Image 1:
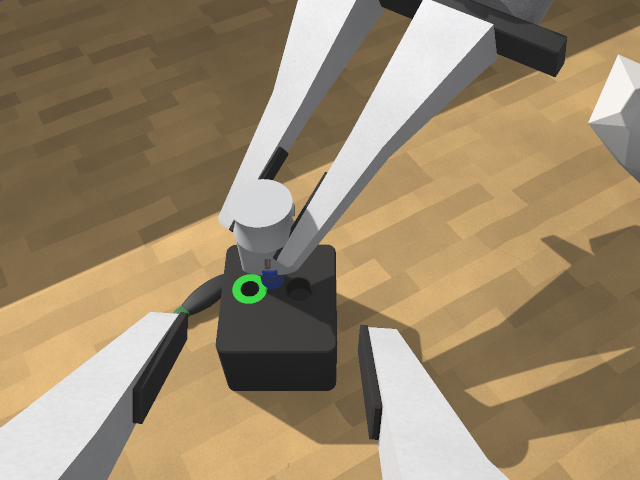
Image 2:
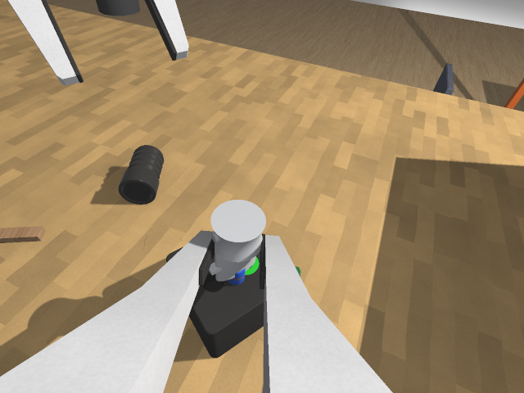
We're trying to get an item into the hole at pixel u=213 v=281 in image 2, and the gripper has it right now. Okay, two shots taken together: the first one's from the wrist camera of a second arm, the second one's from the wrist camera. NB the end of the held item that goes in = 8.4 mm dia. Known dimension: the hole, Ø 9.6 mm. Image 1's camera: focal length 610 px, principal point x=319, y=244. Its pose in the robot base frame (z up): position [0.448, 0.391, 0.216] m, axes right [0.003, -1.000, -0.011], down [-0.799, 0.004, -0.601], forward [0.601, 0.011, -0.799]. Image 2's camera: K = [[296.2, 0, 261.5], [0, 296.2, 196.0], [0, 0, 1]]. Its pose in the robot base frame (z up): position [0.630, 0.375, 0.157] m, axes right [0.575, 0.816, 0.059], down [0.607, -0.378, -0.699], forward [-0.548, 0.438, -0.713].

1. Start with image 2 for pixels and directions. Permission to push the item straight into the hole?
Not yet. Shift the item 10.3 mm left and 1.1 mm to the near side. Then push it straight in.
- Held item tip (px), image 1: x=272, y=279
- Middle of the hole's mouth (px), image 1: x=299, y=288
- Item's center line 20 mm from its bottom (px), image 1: x=267, y=245
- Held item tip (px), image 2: x=235, y=277
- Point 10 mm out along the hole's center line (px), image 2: x=212, y=270
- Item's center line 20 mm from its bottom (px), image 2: x=236, y=253
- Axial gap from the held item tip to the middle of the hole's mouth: 0.3 mm
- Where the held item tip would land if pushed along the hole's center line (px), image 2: x=235, y=277
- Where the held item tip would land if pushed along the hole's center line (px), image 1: x=272, y=280
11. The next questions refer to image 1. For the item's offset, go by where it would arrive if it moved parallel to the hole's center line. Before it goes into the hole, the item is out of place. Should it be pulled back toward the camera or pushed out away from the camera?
Pulled back
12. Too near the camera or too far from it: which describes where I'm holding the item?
Too far from it.
